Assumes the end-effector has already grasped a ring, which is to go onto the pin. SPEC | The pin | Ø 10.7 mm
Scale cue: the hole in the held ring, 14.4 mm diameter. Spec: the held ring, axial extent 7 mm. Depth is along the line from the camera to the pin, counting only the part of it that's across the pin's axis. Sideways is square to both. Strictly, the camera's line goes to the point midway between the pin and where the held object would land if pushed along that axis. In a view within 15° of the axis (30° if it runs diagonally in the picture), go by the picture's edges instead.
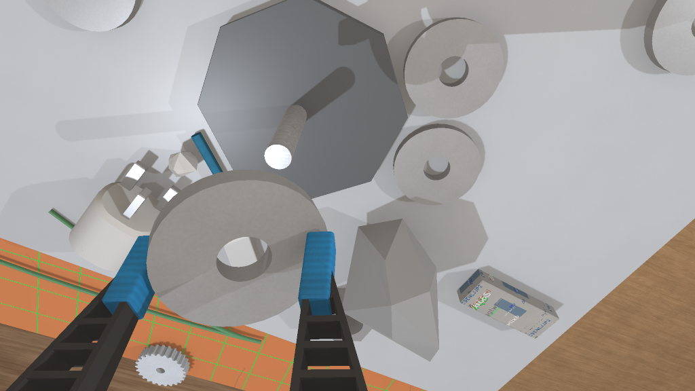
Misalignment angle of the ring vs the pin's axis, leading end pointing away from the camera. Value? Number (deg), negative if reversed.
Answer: +10
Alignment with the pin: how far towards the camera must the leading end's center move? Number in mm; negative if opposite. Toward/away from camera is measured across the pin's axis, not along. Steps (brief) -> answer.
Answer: Leading end at (241, 245), pin at (278, 157)
Gap along the axis ≈ 56.0 mm
Pushed straight on, it lands at (278, 159)
Its miss has a component of 2.2 px farther from the camera
Scale that way ≈ 2.25 px/mm
Offset = 2.2 / 2.25 = 1.0 mm
So: +1.0
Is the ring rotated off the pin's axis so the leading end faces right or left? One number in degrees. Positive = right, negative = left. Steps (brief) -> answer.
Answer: Leading end at (241, 245)
10 mm back along its center line: (246, 267)
If it were straight, that would be at (231, 269)
The difference has a component of 13.1 px right
At about 3.98 px/mm, that's 13.1 / 3.98 = 3.3 mm
Its back end leans asin(3.3 / 10) = 19° that way, so its leading end points left
So: -19
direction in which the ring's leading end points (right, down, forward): [-0.34, -0.46, 0.82]
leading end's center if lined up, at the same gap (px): (241, 242)
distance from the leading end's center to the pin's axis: 1.1 mm
